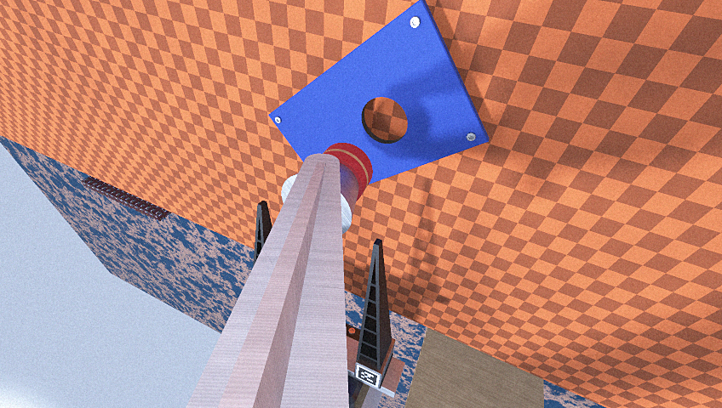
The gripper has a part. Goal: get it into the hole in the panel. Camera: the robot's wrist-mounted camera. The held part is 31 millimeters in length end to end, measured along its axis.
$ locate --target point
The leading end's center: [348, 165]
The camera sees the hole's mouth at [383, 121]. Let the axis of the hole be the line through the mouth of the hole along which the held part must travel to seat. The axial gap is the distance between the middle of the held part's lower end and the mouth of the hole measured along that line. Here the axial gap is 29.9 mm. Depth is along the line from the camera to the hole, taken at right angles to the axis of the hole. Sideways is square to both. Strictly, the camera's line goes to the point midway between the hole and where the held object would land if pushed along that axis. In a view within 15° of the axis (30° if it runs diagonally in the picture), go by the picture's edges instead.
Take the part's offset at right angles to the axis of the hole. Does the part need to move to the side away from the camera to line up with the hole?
No

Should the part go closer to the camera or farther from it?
Closer

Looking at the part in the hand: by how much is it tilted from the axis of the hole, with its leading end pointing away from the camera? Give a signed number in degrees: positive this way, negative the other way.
2
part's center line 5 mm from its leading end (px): [344, 171]
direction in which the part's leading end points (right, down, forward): [0.37, -0.60, 0.71]
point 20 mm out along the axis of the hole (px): [368, 139]
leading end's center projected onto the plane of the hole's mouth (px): [373, 136]
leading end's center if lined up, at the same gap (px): [359, 150]
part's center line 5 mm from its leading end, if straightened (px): [343, 171]
